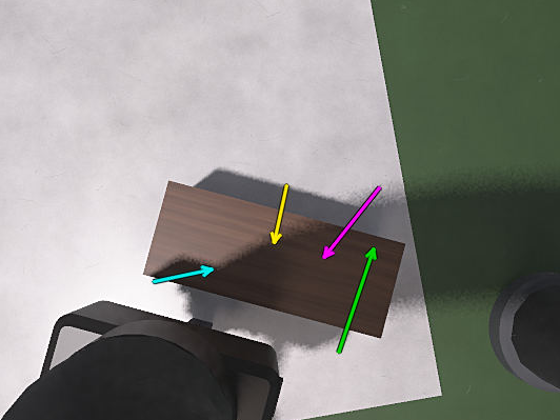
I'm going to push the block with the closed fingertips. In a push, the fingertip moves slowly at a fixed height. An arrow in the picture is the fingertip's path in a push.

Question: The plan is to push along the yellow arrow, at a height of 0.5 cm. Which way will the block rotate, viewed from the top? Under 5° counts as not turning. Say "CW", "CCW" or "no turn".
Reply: no turn
